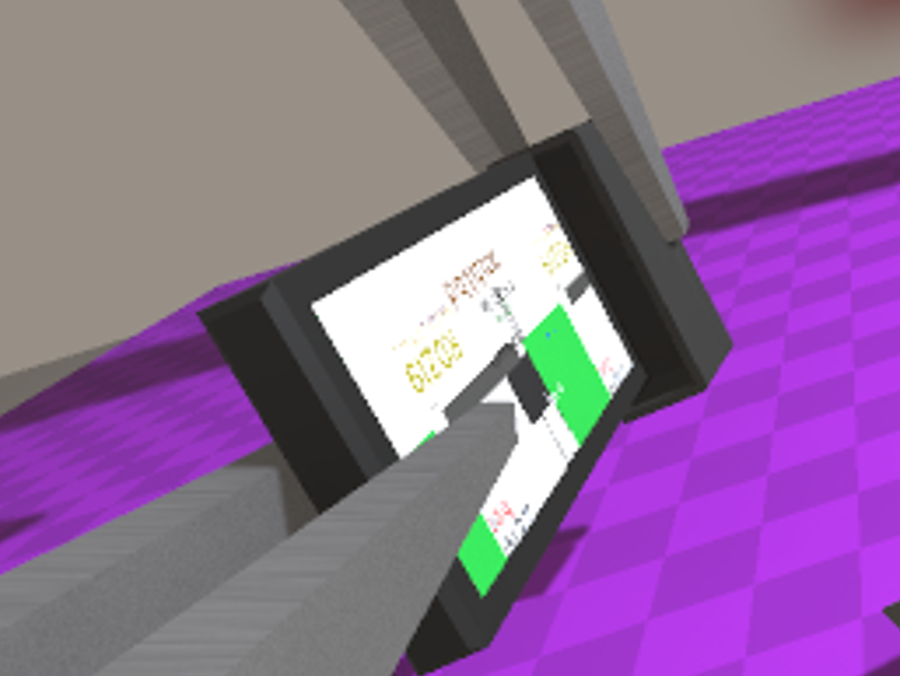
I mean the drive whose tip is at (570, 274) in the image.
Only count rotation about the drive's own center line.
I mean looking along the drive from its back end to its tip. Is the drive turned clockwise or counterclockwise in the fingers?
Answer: Counterclockwise
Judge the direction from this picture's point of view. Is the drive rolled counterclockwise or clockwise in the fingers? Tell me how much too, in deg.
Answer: Counterclockwise, 22.7 deg
